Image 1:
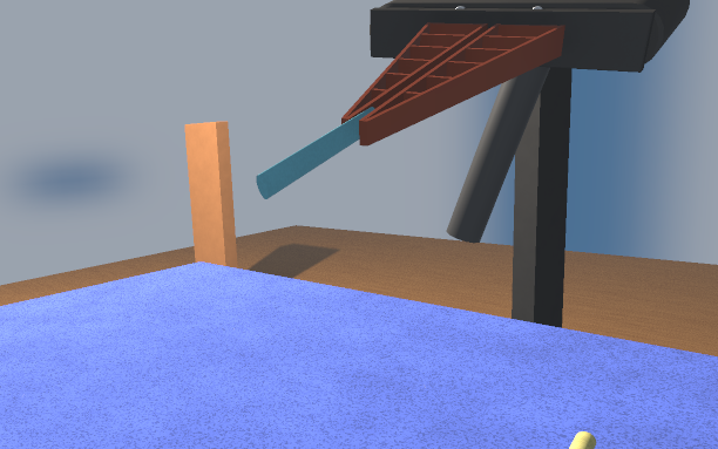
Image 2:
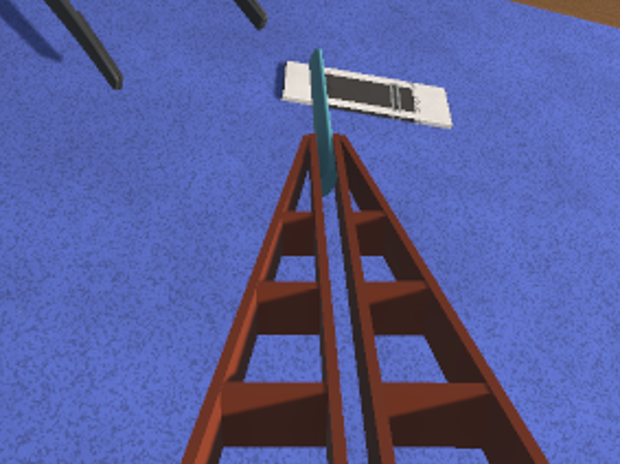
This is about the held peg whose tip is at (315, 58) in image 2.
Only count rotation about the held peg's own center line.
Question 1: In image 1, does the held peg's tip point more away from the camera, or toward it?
toward
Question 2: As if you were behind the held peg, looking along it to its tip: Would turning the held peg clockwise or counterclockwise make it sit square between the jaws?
counterclockwise
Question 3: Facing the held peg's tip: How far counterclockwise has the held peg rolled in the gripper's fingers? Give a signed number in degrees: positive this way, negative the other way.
19
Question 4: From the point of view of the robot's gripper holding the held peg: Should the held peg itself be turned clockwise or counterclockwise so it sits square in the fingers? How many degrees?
19° counterclockwise
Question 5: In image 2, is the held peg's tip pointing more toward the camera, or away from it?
away
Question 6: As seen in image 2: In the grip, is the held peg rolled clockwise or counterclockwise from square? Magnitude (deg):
19° clockwise
